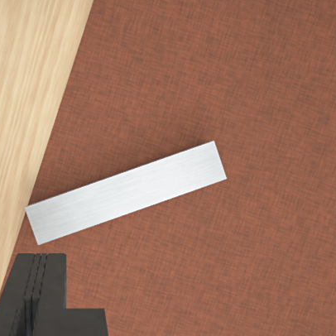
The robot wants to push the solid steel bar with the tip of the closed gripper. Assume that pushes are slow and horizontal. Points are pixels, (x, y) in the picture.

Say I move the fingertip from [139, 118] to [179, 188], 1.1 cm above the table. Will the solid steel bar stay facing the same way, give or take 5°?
No.
